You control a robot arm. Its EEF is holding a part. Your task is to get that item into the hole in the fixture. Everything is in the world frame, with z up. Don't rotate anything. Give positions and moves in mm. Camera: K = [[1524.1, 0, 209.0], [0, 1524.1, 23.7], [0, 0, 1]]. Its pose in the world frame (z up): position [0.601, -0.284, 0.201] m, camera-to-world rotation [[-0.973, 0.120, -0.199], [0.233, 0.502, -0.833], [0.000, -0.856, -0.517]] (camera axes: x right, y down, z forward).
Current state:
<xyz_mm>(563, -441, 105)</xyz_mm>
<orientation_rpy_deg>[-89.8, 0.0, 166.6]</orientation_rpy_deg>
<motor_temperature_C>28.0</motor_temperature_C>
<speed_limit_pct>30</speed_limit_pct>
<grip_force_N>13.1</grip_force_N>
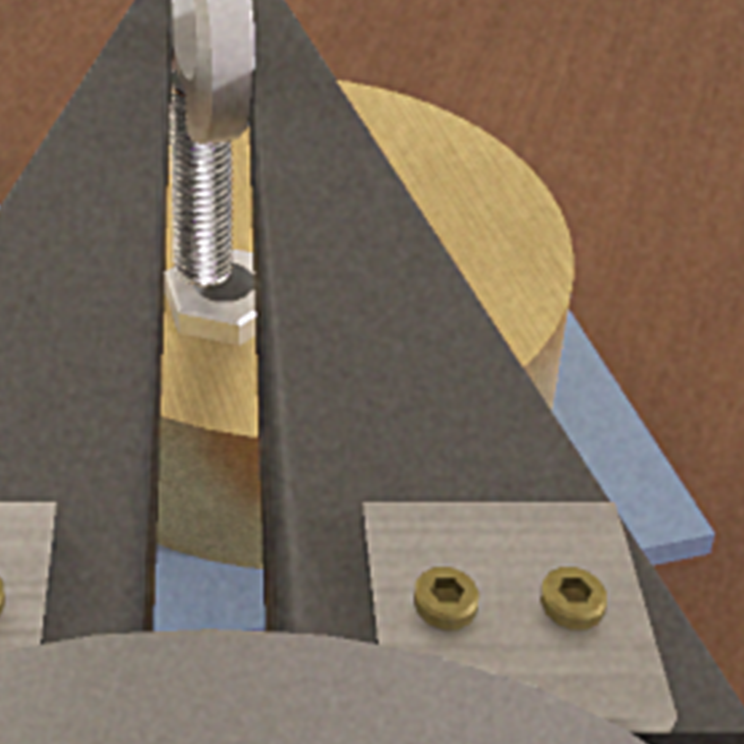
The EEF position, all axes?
(563, -441, 105)
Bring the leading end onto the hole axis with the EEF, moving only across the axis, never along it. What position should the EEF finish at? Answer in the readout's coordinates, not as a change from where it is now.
(560, -440, 105)
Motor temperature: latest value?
28.0 C
